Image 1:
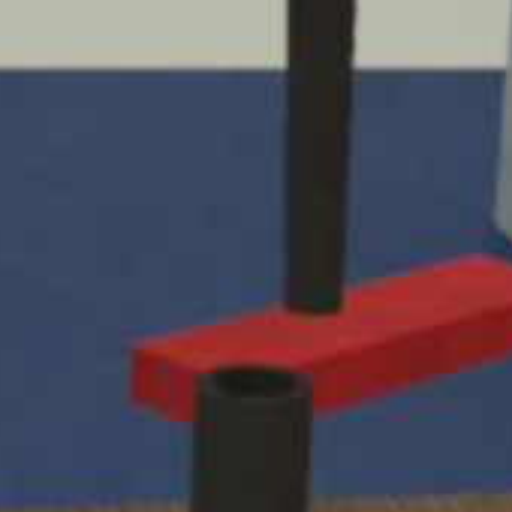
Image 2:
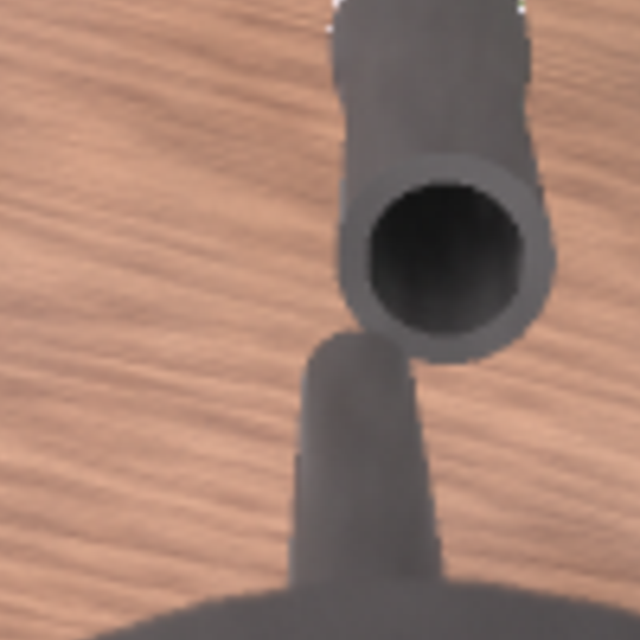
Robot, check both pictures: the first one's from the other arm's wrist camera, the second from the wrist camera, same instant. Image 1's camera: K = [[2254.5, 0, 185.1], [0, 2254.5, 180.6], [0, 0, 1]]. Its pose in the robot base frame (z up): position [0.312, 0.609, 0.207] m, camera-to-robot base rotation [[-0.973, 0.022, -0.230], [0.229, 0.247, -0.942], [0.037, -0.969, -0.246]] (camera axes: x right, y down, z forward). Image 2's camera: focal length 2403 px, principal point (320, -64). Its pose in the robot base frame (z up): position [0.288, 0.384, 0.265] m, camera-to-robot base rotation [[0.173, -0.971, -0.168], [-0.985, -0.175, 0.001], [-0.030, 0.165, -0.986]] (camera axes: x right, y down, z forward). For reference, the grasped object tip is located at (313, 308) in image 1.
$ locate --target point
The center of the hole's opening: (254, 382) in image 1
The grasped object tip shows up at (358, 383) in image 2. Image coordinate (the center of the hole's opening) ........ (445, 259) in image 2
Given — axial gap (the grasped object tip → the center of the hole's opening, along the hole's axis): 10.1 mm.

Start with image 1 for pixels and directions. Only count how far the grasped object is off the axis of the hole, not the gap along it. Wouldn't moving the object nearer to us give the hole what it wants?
No
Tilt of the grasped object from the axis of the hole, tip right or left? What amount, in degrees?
1° right
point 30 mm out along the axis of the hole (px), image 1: (266, 128)
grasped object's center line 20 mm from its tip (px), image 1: (318, 134)
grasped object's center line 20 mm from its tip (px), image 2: (363, 517)
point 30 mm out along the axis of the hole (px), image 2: (458, 439)
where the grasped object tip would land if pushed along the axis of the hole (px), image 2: (360, 327)
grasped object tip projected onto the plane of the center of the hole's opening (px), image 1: (309, 393)
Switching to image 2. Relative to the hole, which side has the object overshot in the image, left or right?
Left
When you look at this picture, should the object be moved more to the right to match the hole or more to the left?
right
